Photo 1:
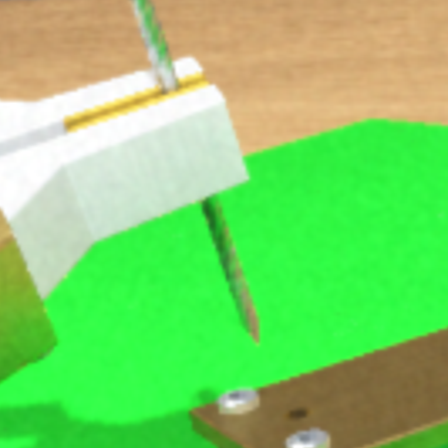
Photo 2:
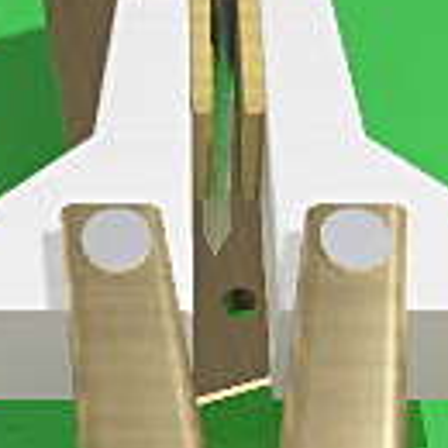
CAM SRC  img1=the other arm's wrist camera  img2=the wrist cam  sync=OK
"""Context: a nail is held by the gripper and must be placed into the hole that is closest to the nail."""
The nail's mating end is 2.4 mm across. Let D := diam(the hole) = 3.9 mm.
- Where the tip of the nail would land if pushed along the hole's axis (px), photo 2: (236, 331)
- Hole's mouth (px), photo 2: (237, 303)
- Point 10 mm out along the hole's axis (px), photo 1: (284, 346)
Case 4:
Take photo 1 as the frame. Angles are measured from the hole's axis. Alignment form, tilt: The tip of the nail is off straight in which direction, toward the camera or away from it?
The tip is off straight by 14° away from the camera.
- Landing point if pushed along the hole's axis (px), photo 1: (272, 420)
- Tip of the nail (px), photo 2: (214, 254)
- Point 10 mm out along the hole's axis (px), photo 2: (218, 234)
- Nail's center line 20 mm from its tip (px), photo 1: (213, 215)
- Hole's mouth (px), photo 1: (297, 414)
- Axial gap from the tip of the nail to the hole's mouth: 11.1 mm
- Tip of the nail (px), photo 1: (257, 343)
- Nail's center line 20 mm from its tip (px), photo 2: (218, 121)
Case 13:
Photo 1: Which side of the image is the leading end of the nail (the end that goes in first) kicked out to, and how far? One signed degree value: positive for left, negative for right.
-6°
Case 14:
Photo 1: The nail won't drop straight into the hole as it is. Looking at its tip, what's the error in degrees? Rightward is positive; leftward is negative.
+6°
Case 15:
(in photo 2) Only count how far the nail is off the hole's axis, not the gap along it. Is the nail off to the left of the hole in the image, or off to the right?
It's off to the left.
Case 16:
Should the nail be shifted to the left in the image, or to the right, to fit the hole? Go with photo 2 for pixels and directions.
It should be shifted to the right.
